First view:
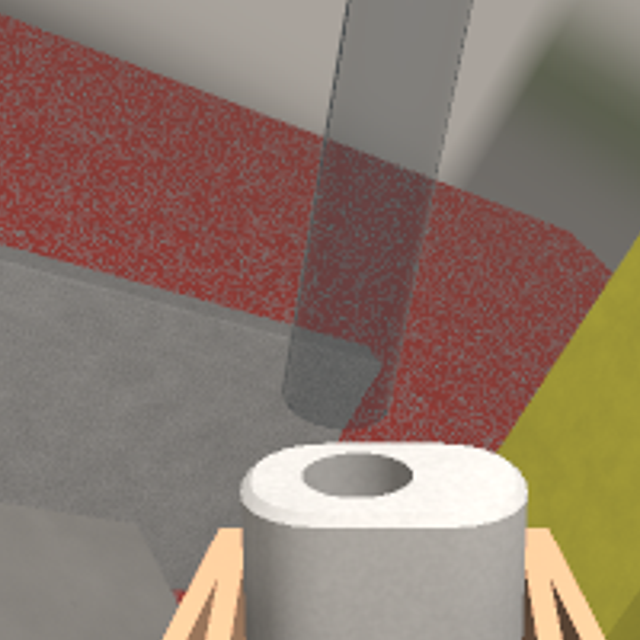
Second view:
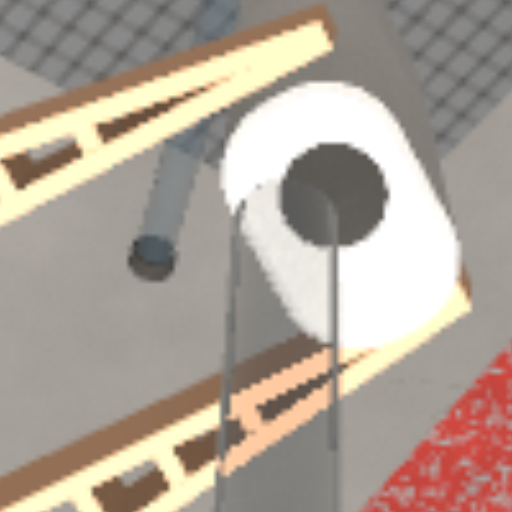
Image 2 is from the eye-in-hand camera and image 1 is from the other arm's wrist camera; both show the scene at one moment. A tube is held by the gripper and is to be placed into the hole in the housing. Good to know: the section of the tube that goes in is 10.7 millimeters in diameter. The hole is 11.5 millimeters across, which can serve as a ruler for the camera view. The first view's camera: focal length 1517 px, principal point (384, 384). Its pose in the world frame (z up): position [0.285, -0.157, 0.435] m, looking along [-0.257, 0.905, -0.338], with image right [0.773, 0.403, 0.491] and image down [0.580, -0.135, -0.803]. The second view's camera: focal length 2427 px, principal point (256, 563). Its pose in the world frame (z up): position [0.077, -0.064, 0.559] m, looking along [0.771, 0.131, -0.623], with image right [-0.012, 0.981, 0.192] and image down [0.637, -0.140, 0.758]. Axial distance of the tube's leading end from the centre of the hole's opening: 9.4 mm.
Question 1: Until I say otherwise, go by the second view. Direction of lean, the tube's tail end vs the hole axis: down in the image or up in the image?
Down
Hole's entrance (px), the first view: (357, 474)
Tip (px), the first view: (334, 405)
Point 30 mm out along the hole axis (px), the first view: (355, 189)
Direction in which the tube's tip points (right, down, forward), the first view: [-0.18, 0.88, 0.44]
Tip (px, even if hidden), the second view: (285, 223)
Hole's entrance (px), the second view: (333, 196)
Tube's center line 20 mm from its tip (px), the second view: (282, 321)
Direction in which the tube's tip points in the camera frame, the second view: [0.02, -0.58, 0.81]
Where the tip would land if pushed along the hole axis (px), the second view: (285, 198)
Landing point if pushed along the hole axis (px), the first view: (335, 493)

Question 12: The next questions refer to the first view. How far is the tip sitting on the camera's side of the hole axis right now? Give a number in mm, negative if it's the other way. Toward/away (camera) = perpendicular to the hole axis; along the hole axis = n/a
4.5

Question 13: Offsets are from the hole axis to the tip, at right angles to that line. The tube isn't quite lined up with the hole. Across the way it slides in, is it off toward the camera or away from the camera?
toward
